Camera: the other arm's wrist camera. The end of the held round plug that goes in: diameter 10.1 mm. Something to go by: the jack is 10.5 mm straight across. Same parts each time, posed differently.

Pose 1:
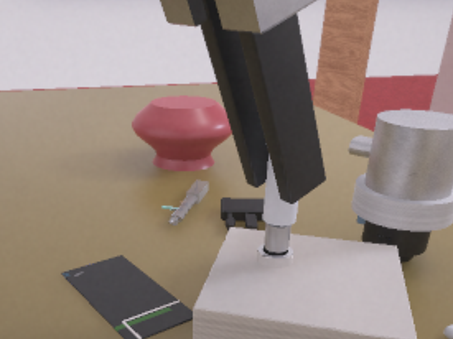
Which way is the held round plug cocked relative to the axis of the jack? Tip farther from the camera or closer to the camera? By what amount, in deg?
0 degrees
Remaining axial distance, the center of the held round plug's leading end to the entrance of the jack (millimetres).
0.2 mm

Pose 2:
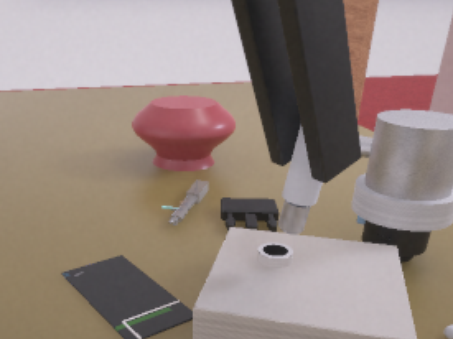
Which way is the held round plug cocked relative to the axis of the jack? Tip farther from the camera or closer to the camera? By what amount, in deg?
2 degrees farther
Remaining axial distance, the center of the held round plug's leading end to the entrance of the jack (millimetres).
11.9 mm

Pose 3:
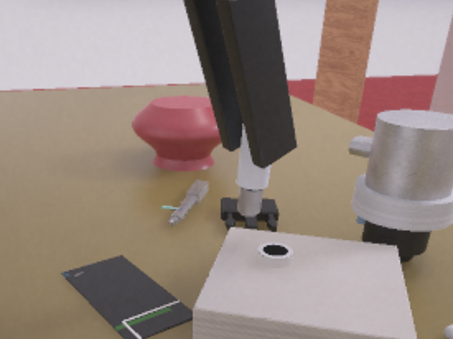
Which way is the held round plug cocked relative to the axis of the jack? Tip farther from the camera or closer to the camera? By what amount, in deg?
3 degrees farther
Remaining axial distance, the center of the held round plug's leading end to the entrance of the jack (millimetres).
9.6 mm

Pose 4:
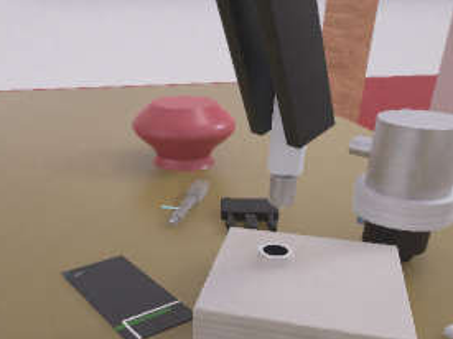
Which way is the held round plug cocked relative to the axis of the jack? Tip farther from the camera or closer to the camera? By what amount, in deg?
0 degrees
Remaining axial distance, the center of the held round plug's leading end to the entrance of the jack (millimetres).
20.6 mm

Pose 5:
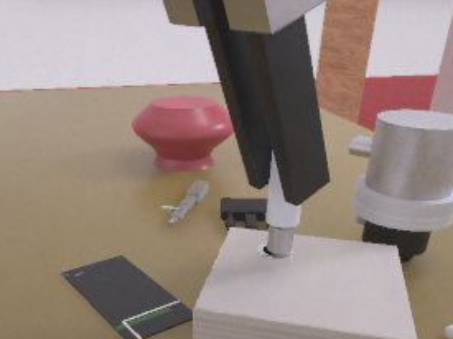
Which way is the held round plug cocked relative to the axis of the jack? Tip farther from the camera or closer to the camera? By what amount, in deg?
0 degrees
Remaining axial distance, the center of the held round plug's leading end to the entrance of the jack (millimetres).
0.2 mm

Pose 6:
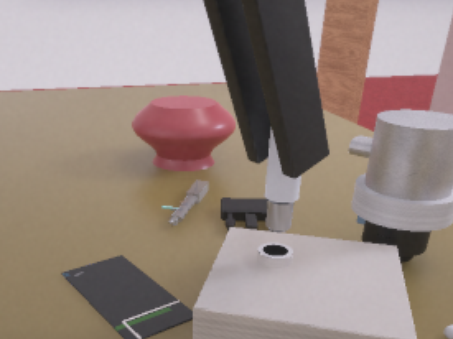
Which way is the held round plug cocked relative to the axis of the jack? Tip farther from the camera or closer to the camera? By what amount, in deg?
0 degrees
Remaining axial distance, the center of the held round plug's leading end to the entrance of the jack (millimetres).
9.8 mm

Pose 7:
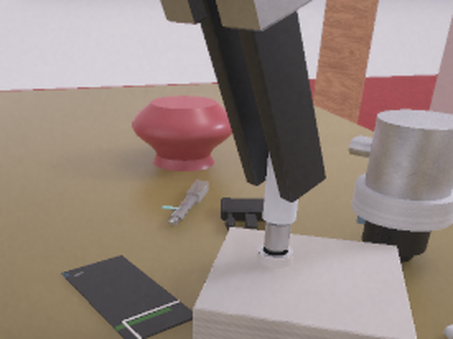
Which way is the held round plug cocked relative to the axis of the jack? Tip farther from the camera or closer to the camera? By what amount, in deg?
0 degrees
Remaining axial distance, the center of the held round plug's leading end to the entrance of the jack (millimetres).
0.8 mm

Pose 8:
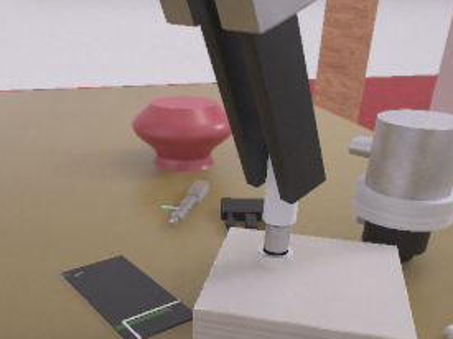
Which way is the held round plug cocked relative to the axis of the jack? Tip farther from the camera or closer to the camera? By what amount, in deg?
0 degrees
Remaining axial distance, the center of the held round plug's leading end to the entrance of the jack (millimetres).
0.2 mm
